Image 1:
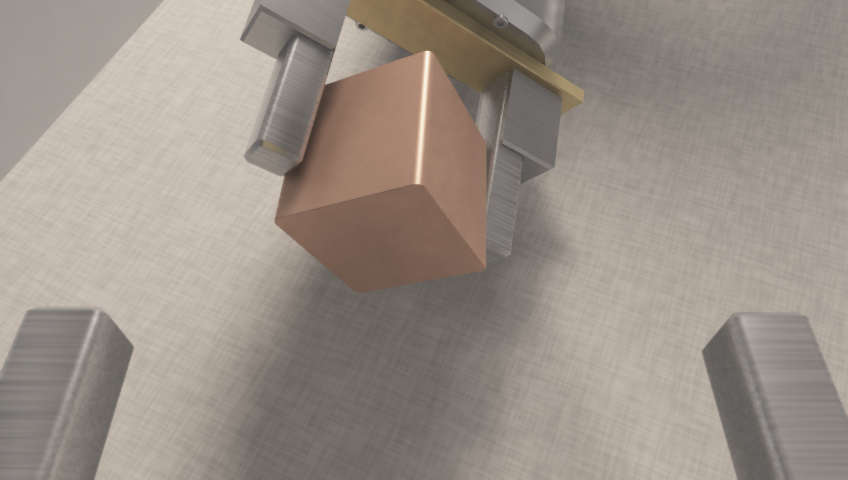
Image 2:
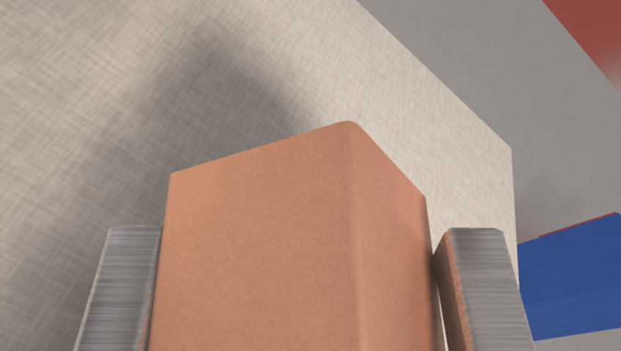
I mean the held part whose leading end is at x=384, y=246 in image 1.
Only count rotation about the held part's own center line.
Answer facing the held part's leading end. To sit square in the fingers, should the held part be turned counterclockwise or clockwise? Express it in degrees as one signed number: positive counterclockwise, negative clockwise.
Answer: 30
